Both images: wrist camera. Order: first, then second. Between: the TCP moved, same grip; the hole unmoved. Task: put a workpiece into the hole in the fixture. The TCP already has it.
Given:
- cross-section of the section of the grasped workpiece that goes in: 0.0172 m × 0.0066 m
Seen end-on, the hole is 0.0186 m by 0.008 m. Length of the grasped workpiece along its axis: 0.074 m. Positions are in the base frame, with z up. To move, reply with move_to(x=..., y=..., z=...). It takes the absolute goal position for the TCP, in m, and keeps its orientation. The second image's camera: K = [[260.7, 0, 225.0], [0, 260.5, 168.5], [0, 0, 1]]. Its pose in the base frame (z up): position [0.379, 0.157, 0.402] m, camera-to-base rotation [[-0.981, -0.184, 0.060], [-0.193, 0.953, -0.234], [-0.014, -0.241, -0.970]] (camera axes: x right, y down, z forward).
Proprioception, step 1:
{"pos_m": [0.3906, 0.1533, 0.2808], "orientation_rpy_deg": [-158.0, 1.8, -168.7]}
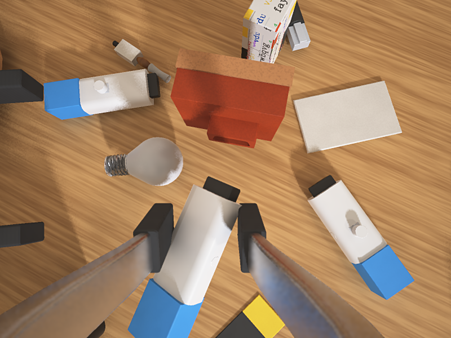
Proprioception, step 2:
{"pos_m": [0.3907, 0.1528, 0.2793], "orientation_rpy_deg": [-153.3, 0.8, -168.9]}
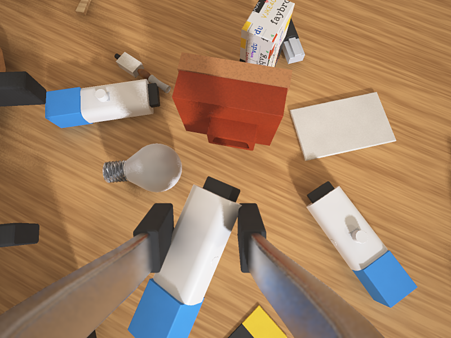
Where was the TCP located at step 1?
[0.3906, 0.1533, 0.2808]

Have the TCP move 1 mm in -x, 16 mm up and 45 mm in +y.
move_to(x=0.3897, y=0.1978, z=0.2953)
